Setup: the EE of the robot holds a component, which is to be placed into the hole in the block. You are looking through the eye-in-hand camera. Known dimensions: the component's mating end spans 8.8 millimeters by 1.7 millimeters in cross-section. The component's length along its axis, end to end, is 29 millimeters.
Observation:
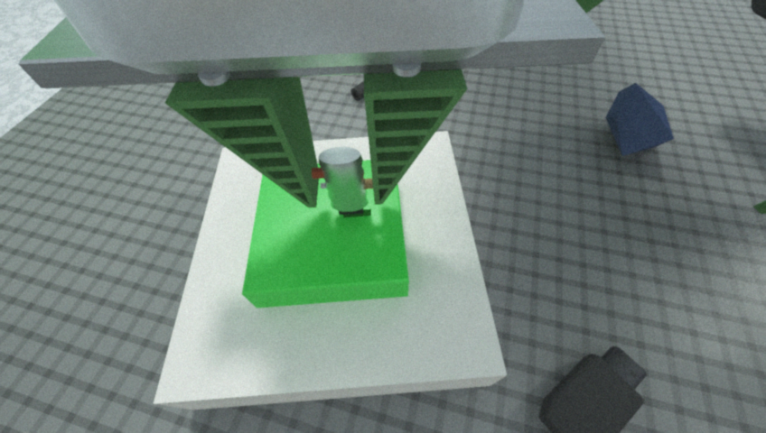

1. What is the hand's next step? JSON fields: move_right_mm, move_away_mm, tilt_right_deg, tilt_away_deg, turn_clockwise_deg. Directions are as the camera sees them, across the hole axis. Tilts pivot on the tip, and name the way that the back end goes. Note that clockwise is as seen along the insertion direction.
{"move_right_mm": 1.9, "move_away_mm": -0.8, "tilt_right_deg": 0, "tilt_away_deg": 0, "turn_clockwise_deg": -1}
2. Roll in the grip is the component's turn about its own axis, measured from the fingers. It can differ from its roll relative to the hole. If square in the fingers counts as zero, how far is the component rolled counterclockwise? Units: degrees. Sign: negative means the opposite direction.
0
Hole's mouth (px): (357, 213)
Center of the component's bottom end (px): (351, 212)
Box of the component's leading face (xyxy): [339, 209, 363, 214]
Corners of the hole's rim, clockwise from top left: (343, 211), (371, 208), (371, 215), (343, 217)
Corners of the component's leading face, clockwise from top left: (339, 211), (363, 209), (363, 213), (339, 214)
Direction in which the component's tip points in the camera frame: [0.03, 0.55, 0.83]
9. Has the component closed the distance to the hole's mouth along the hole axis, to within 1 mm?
Yes
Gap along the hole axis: 0.2 mm
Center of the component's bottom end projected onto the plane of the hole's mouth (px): (351, 212)
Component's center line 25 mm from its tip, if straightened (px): (341, 164)
